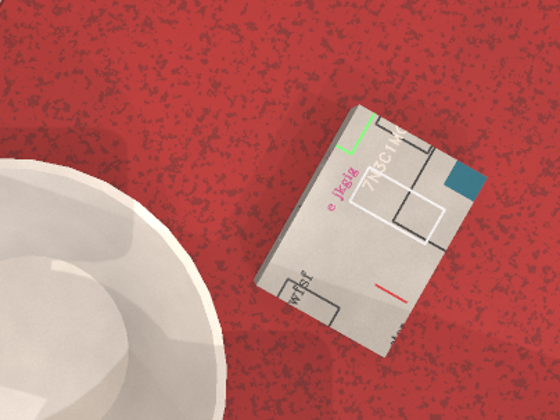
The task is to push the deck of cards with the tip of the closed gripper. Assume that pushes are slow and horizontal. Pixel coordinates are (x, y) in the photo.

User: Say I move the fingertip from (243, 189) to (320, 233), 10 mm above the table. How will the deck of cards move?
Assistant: It slides, and turns counterclockwise by about 15° (seen from above).
